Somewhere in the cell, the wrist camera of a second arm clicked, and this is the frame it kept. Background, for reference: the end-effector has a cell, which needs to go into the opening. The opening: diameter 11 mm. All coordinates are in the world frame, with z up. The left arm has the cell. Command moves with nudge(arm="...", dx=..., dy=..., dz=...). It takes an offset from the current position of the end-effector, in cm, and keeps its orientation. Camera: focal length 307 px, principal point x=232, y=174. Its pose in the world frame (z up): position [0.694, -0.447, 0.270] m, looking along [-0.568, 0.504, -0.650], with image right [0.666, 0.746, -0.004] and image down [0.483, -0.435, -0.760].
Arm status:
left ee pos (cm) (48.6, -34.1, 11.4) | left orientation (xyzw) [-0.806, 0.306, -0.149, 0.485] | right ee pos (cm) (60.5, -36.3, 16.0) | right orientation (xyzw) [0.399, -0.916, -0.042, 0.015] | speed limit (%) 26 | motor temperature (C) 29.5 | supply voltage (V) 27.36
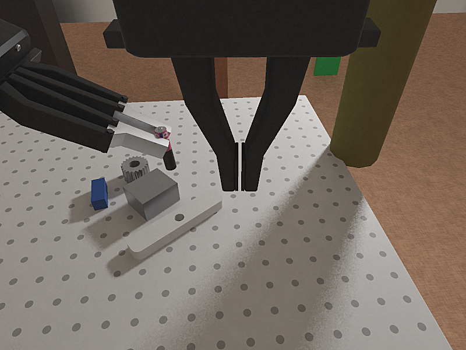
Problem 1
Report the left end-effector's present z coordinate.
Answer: 11.4
